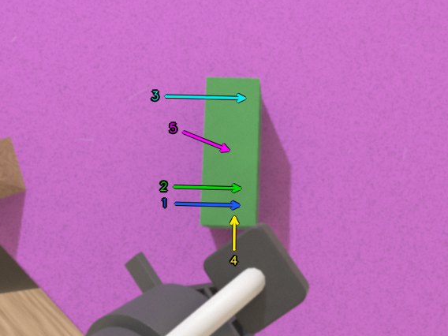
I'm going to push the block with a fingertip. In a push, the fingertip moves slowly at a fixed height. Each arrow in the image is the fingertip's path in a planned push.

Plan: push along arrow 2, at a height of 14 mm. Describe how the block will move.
It slides, and turns counterclockwise by about 30° (seen from above).

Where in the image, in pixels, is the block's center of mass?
(233, 156)

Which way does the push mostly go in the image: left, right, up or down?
right

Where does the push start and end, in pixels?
From (174, 186) to (239, 188)
